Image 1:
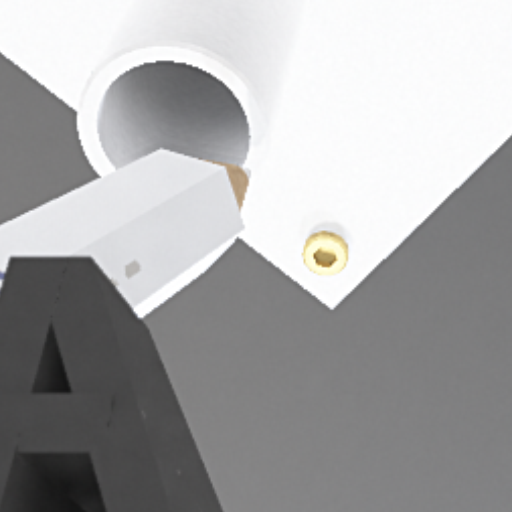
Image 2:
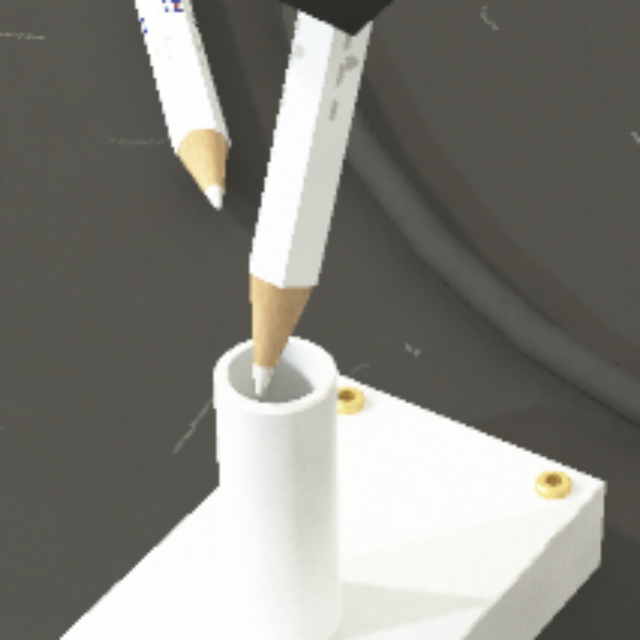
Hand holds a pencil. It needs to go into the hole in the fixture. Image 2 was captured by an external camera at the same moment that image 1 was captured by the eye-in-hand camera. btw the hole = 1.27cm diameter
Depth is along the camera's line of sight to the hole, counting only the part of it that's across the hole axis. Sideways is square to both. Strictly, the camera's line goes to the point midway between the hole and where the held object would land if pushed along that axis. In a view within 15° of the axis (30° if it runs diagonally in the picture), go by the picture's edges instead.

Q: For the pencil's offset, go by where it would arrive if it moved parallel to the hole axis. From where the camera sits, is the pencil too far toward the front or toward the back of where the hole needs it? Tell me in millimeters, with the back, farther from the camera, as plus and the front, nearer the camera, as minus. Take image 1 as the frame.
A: +0.6 mm
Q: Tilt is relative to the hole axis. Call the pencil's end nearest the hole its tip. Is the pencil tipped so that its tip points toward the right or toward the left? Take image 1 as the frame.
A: Its tip points toward the right.
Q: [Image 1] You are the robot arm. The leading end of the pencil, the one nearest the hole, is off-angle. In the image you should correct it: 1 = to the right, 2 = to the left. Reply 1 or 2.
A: 2
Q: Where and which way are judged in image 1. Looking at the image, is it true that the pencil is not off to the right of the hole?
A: No
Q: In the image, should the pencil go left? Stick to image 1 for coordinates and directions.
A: Yes
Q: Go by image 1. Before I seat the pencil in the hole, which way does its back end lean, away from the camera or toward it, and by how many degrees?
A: Toward the camera, by 10 degrees.
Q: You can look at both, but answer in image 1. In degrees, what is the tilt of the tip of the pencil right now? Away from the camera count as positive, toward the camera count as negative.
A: +10°
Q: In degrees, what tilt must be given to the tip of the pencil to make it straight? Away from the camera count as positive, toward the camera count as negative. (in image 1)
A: -10°
